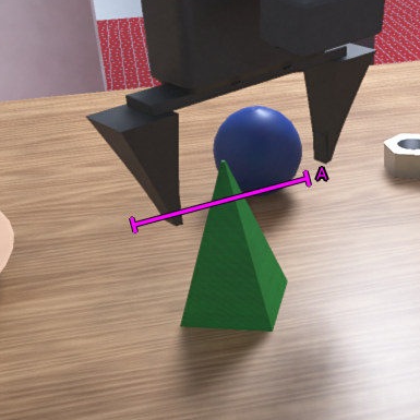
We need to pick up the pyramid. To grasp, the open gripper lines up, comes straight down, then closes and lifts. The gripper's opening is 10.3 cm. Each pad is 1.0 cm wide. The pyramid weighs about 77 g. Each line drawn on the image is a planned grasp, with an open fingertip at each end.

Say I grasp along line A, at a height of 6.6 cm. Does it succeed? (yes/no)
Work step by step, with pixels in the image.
Open fingertips: (133, 225) and (307, 178)
Way in: clear.
The fingers overlap it by 2.3 cm from their tips.
Width at the pads: 2.0 cm
Once gripped, the pads press on it about 20° from head-on.
Weight: about 77 g
Center of mass: (232, 268), 0.1 cm horizontally from the middle of where it's gripped
The pads can hold that.
Answer: yes
